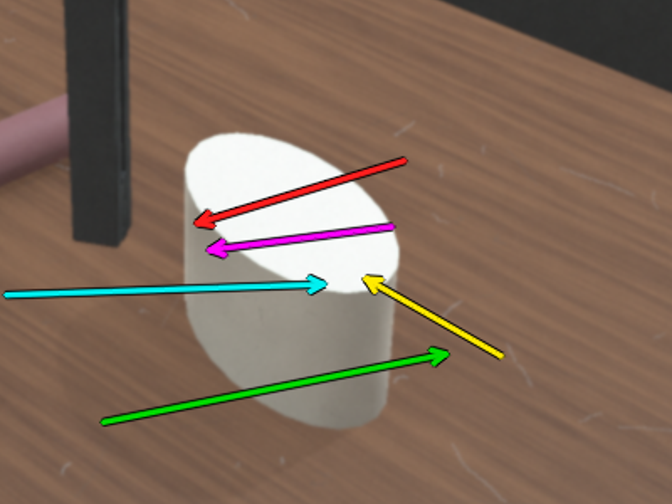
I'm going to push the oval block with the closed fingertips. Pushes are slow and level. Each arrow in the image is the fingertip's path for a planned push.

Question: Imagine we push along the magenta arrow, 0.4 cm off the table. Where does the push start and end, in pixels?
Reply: From (391, 226) to (210, 250)

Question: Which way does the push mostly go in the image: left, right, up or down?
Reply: left

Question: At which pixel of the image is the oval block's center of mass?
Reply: (285, 274)

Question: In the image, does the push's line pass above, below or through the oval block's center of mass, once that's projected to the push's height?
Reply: Above it

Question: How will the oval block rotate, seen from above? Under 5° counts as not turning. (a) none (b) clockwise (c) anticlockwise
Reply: c
